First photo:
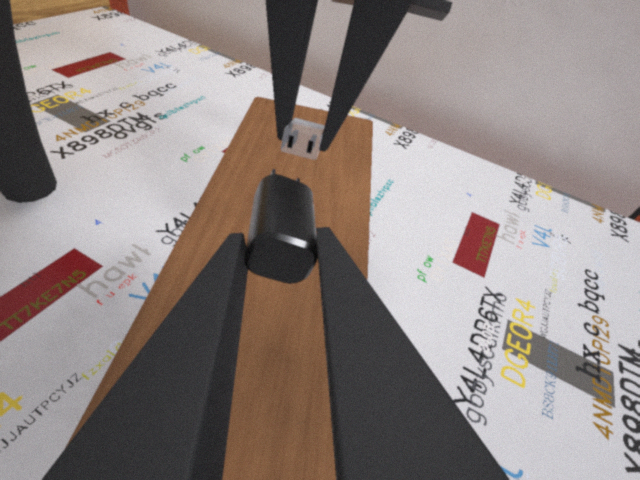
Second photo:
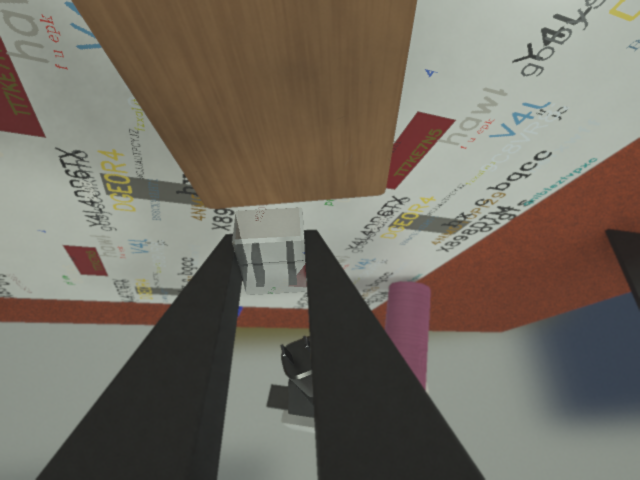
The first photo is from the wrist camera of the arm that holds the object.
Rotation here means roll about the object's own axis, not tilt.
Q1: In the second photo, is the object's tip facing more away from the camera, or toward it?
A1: toward

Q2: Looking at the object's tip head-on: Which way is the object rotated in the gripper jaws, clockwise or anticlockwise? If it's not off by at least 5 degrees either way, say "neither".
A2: anticlockwise

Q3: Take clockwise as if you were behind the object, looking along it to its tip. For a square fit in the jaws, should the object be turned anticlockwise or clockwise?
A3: anticlockwise

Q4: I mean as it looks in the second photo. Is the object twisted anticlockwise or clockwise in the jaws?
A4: anticlockwise

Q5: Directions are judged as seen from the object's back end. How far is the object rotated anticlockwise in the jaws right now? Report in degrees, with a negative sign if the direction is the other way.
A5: -27
